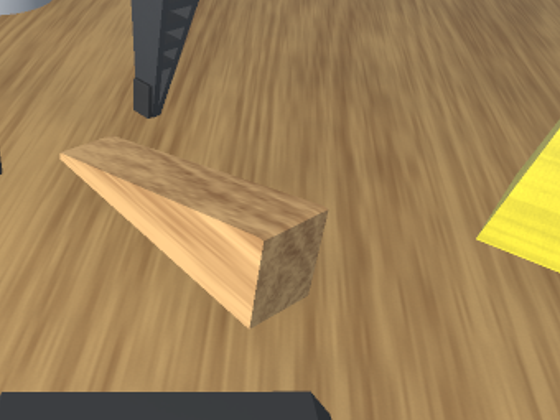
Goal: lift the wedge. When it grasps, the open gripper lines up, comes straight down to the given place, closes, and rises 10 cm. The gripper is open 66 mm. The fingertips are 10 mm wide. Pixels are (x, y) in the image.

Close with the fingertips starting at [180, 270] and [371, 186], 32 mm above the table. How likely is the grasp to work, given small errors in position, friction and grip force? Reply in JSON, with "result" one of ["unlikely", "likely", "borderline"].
{"result": "borderline"}
